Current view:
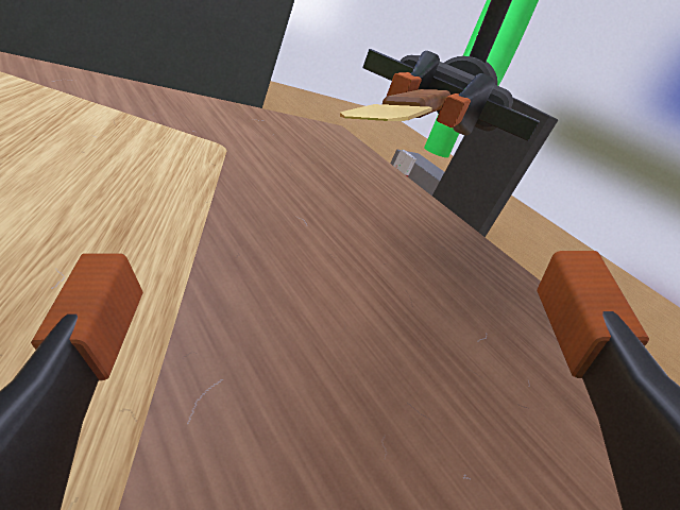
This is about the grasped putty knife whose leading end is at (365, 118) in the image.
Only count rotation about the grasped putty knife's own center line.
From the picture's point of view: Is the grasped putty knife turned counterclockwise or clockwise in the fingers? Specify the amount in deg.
Counterclockwise, 20°
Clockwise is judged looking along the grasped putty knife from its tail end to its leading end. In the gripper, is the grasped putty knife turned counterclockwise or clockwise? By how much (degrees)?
Clockwise, 20°
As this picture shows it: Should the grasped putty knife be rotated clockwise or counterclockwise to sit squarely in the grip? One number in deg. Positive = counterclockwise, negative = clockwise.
-20
